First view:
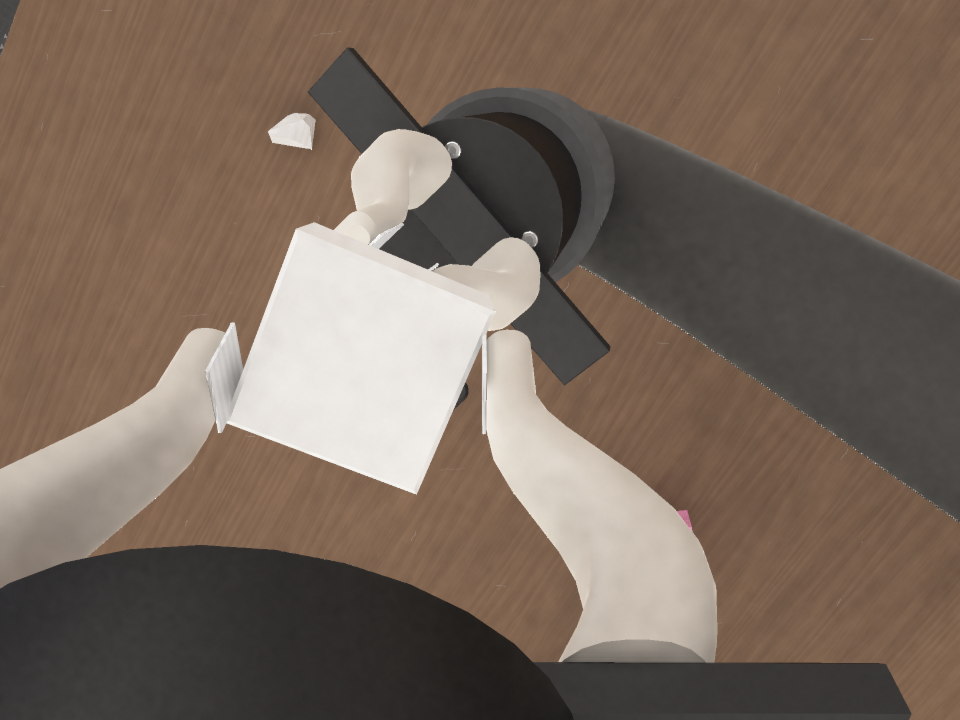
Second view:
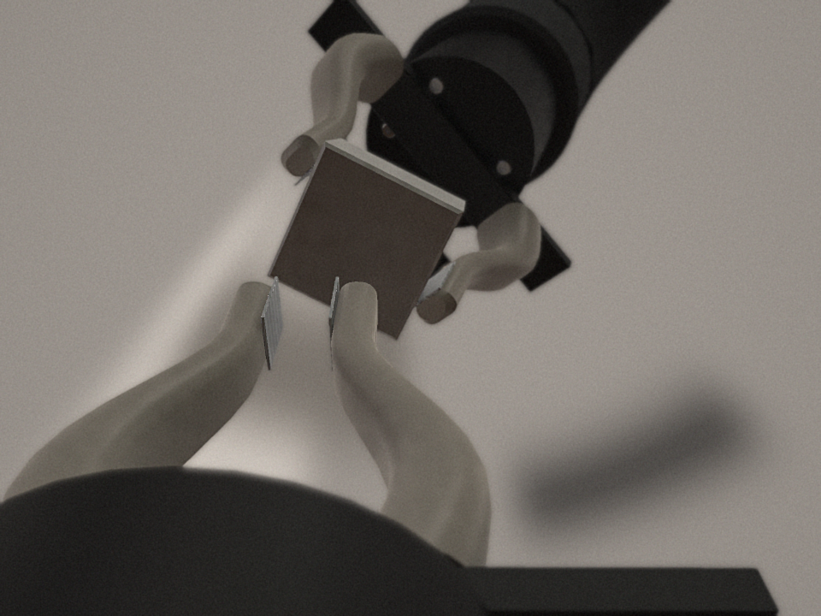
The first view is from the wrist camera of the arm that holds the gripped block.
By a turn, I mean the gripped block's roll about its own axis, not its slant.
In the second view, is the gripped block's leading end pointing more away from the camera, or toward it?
Toward

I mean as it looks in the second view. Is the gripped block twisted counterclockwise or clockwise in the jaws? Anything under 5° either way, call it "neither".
Counterclockwise

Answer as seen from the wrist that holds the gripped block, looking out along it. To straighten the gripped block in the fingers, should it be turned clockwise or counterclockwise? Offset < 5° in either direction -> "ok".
Counterclockwise
